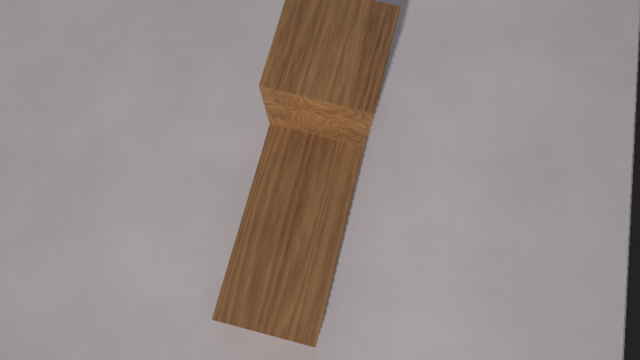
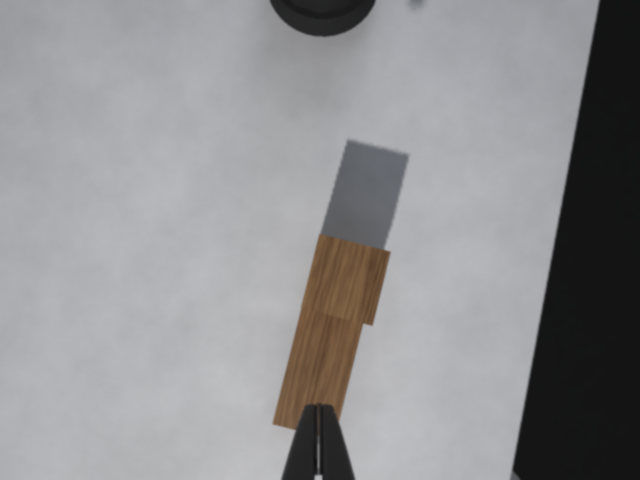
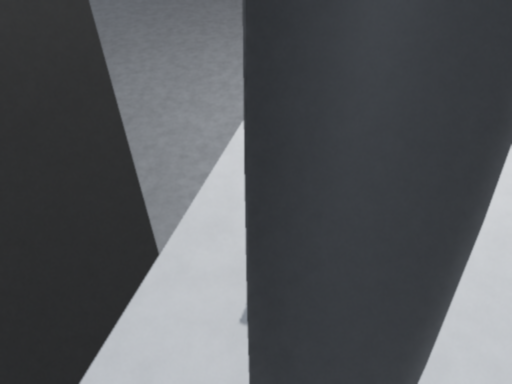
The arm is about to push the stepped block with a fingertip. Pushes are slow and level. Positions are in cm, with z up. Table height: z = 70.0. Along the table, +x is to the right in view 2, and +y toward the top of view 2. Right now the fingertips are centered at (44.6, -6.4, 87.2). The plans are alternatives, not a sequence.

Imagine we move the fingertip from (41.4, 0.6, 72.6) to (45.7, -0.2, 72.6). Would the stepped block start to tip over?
No.

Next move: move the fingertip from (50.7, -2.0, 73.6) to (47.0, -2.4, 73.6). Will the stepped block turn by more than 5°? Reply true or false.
true

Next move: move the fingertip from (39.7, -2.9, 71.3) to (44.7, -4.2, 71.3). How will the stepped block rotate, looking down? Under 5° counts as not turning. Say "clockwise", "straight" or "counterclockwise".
straight

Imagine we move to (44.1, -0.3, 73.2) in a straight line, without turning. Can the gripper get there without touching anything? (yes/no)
no

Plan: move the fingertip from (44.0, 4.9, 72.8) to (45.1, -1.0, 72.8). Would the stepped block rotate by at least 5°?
No.

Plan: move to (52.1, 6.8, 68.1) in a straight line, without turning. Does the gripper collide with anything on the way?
Yes.

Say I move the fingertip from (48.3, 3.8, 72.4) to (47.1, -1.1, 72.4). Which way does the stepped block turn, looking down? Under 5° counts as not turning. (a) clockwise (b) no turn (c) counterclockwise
b

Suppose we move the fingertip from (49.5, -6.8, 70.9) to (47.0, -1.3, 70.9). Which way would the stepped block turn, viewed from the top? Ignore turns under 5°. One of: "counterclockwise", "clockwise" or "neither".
counterclockwise

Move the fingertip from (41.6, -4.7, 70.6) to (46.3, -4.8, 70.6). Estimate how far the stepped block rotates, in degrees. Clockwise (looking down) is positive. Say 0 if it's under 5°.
-13

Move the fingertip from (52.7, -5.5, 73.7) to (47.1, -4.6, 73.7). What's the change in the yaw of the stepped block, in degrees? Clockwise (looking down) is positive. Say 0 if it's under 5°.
0

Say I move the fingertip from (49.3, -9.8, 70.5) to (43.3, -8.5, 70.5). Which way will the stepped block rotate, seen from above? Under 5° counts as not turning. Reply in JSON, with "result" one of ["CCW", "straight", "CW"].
{"result": "CW"}

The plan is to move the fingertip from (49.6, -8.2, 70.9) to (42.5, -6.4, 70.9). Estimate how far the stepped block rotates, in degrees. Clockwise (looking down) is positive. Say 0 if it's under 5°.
44

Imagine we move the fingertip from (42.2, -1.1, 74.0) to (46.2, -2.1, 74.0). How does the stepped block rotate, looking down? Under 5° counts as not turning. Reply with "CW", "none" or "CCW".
CW
